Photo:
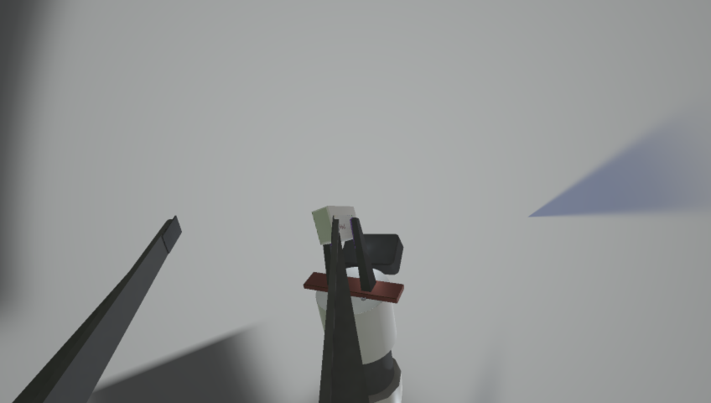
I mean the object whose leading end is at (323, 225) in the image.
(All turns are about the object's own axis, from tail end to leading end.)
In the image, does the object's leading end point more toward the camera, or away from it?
toward
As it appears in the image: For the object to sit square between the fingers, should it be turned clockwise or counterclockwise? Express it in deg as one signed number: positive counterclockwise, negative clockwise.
-21
